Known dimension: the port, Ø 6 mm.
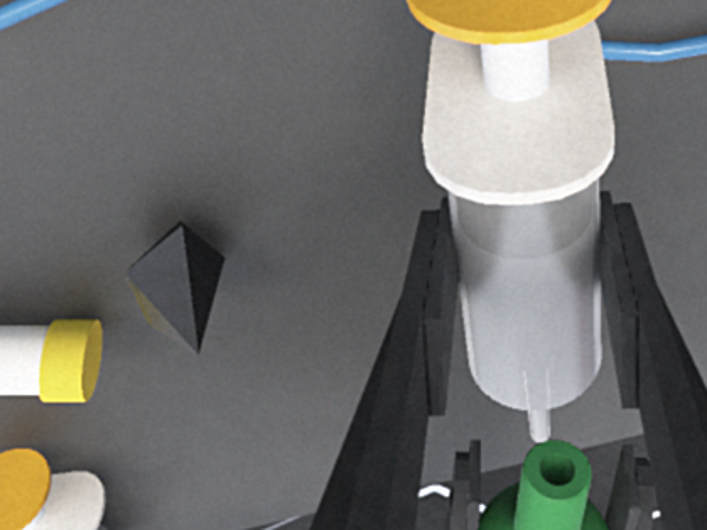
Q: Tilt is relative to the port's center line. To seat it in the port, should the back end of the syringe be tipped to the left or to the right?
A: right

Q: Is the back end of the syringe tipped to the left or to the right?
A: left

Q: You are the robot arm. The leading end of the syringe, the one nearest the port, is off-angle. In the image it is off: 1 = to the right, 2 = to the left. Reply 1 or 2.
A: 1

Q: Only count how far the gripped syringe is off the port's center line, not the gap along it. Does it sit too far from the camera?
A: No.

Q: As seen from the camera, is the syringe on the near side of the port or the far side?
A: near

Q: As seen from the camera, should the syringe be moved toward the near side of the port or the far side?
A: far

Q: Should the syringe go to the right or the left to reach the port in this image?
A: The right
